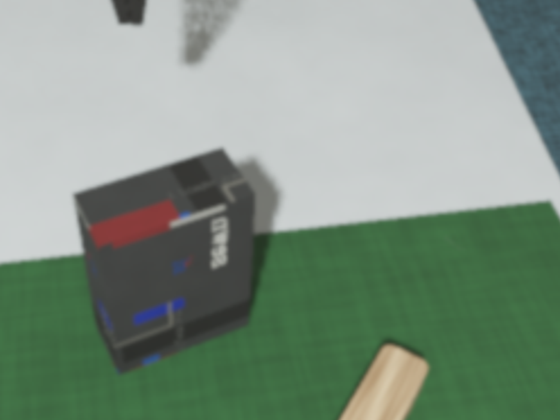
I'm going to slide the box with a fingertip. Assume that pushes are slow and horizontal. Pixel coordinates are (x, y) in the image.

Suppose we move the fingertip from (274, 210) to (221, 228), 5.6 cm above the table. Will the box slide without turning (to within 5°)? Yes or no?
Yes
